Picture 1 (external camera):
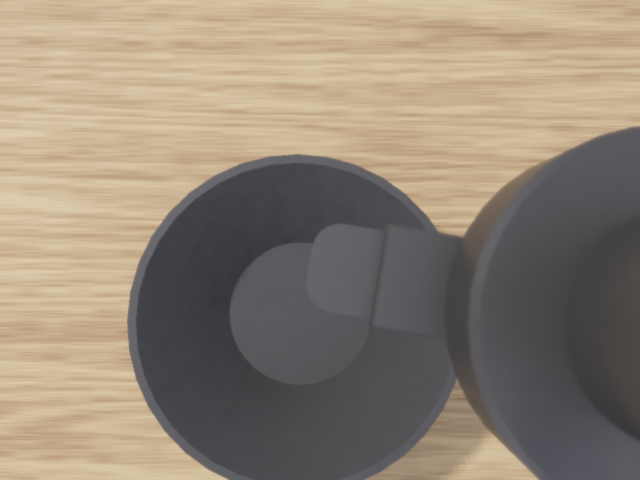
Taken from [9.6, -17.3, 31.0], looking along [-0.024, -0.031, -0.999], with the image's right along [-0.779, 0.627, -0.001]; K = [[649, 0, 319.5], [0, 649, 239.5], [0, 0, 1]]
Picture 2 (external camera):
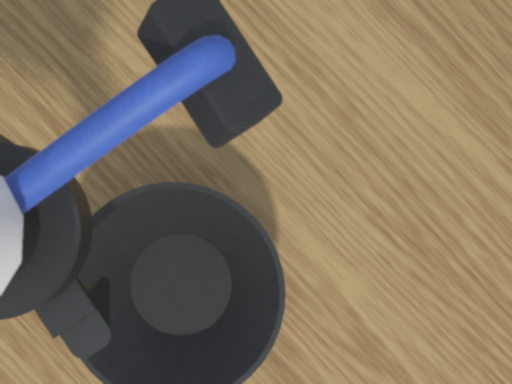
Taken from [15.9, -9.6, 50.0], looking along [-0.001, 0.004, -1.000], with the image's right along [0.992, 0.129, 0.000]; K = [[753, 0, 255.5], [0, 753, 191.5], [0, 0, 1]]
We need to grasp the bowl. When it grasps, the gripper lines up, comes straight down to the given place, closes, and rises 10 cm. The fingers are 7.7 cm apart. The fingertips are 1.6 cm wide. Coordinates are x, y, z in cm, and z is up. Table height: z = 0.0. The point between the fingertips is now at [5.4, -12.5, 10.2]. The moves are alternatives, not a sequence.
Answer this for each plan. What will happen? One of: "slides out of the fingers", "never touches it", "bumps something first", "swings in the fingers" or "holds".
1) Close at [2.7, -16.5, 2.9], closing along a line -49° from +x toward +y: bumps something first
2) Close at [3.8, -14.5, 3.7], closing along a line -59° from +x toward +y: bumps something first
